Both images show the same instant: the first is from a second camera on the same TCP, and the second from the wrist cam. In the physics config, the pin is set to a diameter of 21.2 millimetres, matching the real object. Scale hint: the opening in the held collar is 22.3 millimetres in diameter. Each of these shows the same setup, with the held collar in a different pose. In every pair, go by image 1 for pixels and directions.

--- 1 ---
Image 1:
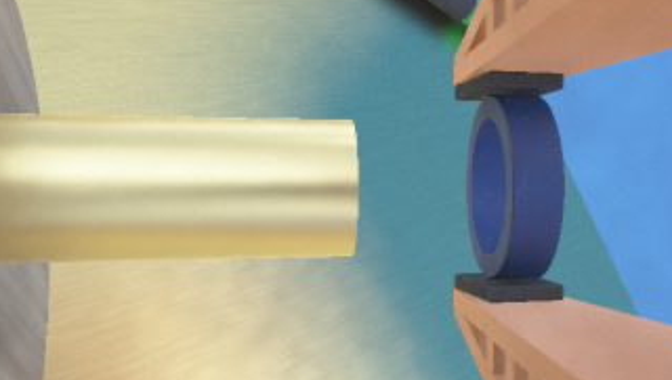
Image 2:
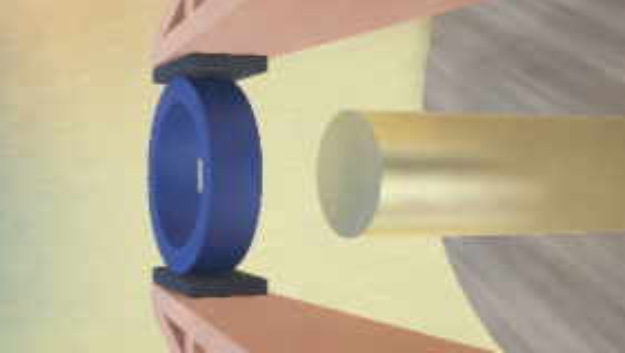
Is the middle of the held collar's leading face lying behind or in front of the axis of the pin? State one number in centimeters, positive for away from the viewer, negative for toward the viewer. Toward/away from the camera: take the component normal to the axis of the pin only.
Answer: -0.03

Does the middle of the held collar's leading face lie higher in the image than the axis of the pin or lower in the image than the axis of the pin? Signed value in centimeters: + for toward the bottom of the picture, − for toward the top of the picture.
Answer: -0.02
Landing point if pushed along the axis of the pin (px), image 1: (351, 186)
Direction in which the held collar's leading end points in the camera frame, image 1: [-0.97, 0.00, -0.24]

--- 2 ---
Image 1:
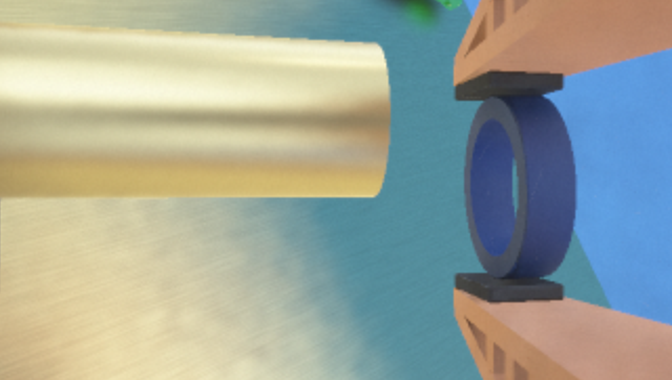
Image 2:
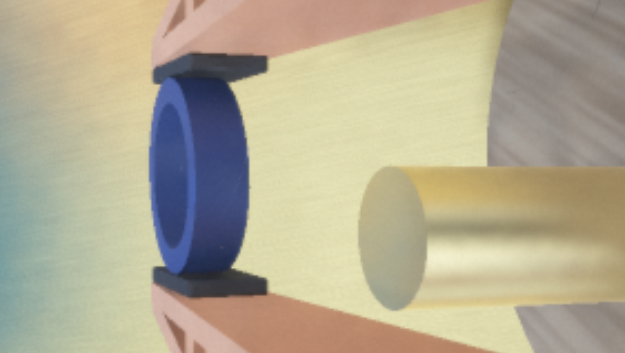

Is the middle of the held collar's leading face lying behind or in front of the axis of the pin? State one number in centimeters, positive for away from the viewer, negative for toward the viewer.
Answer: +1.25

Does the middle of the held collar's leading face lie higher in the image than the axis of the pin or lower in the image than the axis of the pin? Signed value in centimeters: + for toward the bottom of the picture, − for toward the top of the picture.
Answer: +0.98
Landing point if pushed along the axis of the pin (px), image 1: (356, 187)
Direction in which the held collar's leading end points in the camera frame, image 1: [-0.94, 0.03, -0.33]

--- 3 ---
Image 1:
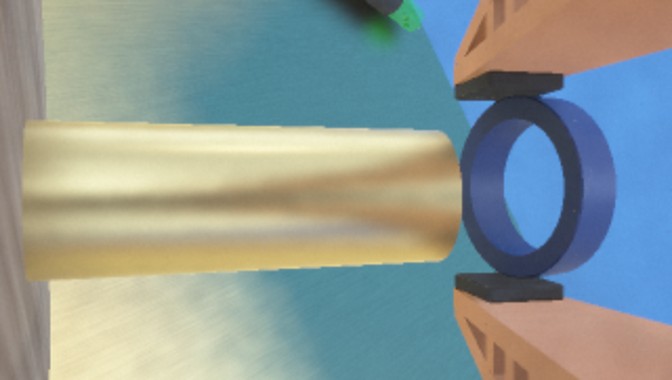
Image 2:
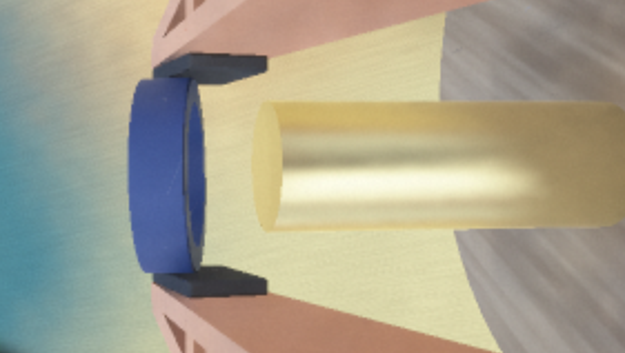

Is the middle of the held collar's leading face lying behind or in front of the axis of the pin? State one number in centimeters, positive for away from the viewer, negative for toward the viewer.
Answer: -0.46

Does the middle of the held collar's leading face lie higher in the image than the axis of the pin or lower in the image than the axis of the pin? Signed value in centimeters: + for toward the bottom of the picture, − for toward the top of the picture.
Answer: -0.12
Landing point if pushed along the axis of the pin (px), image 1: (446, 187)
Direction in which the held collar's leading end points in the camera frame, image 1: [-0.76, 0.02, -0.65]

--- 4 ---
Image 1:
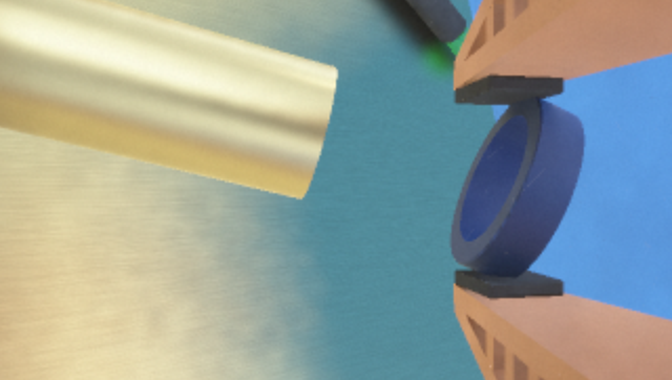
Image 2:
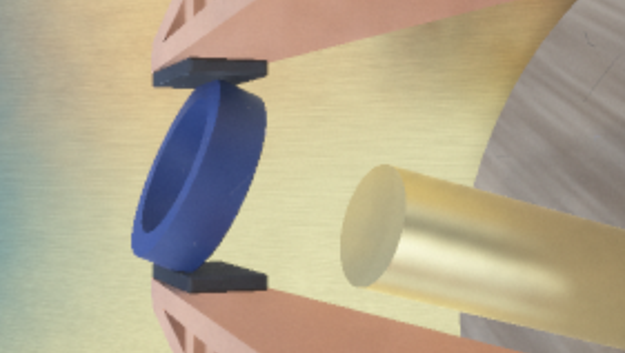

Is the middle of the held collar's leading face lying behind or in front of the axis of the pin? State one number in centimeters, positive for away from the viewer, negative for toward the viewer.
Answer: -0.35

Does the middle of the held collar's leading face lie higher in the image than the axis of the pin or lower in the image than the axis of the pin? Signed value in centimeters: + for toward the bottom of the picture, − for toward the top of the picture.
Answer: -0.02
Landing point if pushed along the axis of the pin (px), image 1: (320, 132)
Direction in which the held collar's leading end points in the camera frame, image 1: [-0.88, -0.39, -0.29]
